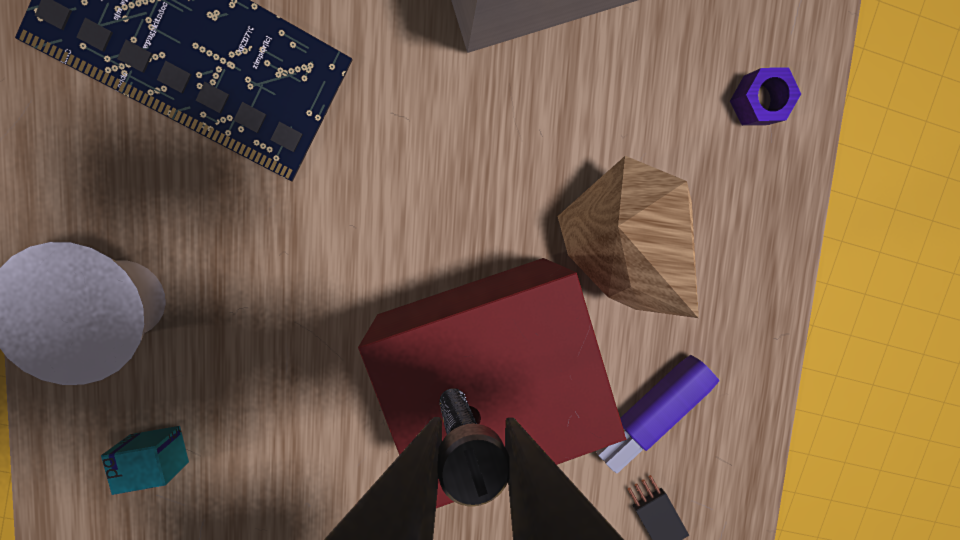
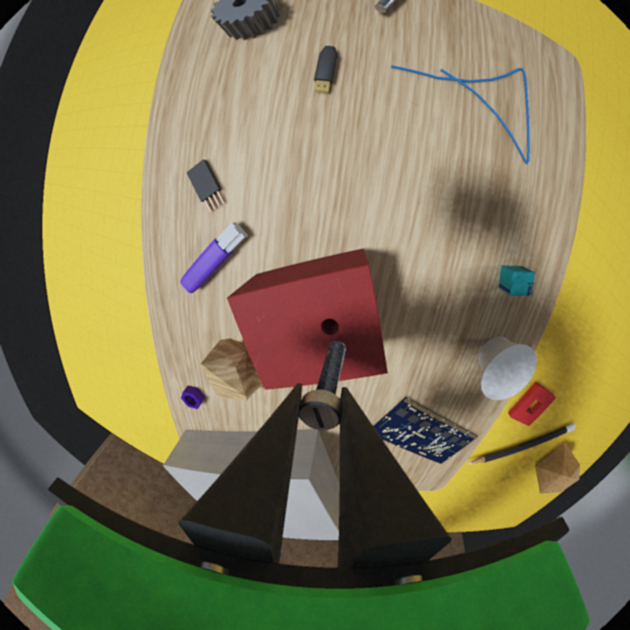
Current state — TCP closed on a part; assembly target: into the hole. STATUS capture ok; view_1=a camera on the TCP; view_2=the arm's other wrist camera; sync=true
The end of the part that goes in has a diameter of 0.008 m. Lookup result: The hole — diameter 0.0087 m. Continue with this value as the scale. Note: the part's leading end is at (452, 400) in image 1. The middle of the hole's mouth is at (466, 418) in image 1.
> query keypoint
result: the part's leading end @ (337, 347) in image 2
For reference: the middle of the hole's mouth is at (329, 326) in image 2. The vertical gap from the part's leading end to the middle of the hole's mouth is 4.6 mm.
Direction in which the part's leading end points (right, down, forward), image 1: [-0.17, -0.06, 0.98]
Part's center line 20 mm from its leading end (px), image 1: (461, 427)
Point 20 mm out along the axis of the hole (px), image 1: (471, 452)
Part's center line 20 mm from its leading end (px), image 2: (330, 375)
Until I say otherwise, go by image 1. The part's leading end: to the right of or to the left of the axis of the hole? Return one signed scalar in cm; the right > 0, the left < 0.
-0.38
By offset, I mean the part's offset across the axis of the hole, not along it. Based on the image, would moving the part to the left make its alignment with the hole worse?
Yes
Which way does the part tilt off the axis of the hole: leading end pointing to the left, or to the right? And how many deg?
5° left
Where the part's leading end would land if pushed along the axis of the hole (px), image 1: (451, 394)
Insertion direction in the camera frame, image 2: [0.13, -0.40, 0.91]
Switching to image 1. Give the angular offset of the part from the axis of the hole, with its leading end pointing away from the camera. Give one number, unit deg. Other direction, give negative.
4
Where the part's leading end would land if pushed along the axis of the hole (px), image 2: (337, 342)
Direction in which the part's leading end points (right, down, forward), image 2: [0.21, -0.46, 0.86]
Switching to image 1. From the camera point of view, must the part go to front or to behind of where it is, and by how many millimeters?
To behind, 8.4 mm
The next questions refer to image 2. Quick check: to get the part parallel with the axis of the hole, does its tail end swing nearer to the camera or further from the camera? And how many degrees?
4° nearer
